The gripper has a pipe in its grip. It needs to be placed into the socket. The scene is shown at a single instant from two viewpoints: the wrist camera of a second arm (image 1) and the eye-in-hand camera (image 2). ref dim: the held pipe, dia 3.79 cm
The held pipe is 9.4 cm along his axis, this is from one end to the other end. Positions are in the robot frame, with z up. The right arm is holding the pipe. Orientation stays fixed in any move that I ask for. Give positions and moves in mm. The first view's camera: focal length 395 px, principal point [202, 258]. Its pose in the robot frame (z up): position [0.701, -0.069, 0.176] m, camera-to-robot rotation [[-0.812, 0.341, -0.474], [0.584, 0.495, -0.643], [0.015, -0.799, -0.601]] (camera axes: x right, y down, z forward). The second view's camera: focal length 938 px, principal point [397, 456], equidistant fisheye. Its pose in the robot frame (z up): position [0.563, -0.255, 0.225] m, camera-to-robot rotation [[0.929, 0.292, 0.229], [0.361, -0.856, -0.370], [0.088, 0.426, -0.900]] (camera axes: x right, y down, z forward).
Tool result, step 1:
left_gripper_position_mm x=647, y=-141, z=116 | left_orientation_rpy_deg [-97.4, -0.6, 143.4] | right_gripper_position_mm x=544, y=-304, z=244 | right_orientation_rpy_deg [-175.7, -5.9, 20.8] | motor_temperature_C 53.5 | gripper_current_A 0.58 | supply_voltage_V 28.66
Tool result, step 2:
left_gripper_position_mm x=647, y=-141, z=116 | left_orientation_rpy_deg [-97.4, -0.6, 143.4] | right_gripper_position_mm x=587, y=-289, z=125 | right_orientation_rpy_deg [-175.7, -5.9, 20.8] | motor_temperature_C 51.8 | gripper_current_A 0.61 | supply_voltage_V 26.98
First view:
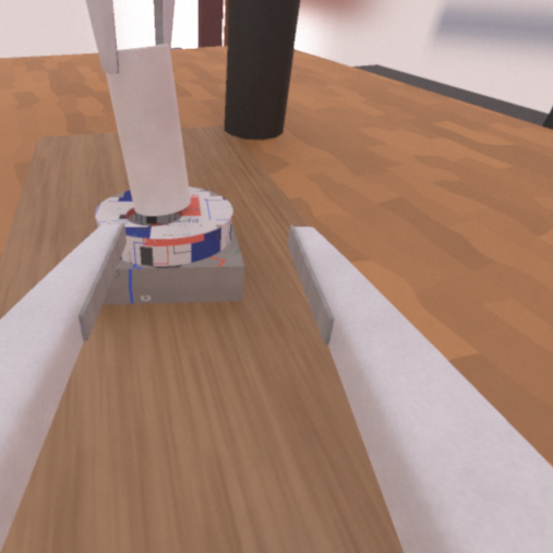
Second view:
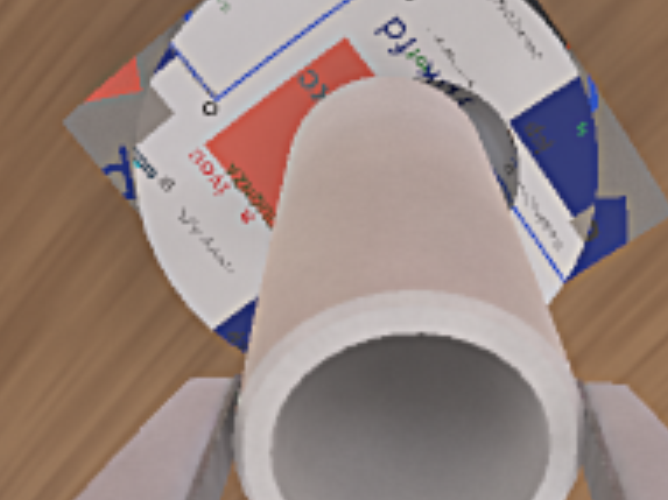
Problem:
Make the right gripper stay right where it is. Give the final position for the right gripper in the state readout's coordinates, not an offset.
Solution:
x=587, y=-289, z=125
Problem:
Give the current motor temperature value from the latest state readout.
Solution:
51.8 C
